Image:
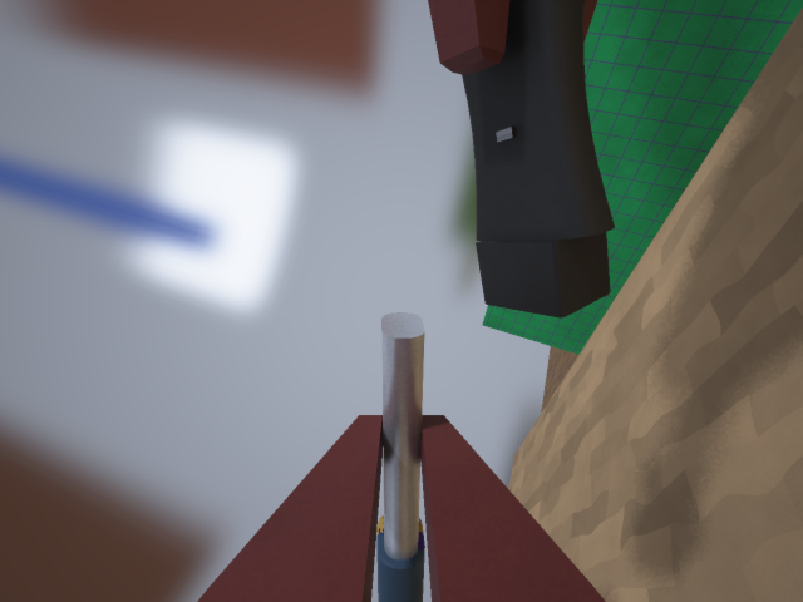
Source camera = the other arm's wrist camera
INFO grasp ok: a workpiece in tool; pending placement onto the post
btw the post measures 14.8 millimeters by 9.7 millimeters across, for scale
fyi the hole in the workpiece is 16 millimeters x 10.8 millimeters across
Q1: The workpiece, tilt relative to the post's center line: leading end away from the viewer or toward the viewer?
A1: toward
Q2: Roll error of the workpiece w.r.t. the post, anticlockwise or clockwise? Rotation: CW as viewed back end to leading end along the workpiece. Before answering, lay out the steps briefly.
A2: Across its leading end, its midline runs from [507, 294] to [589, 305]
Matched to the post, that would run from [526, 288] to [566, 313]
So it's rolled about 29° anticlockwise
=> anticlockwise
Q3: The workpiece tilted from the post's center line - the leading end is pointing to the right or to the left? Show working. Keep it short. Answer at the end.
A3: Leading end at [543, 299]
50 mm back along its center line: [516, 59]
If it were straight, that would be at [580, 46]
The difference has a component of 62.1 px to the left
At about 5.5 px/mm, that's 62.1 / 5.5 = 11.3 mm
Its back end leans asin(11.3 / 50) = 13° that way, so its leading end points to the right
=> right
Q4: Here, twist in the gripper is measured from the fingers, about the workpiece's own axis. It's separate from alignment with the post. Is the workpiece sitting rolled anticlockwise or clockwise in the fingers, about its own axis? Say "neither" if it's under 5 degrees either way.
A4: neither
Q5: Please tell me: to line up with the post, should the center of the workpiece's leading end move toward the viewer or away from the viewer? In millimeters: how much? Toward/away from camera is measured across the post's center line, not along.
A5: toward, 8.8 mm
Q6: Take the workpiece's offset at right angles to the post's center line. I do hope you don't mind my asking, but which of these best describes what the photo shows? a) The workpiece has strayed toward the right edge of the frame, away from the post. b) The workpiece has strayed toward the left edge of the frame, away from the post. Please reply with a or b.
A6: a
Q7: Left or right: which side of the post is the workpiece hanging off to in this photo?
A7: right
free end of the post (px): [402, 324]
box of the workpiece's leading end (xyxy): [482, 284, 613, 319]
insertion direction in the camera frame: [-0.01, 0.94, 0.34]
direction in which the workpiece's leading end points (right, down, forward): [0.21, 0.94, 0.26]
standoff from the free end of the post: 5.6 mm
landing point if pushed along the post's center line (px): [540, 321]
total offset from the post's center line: 32.8 mm
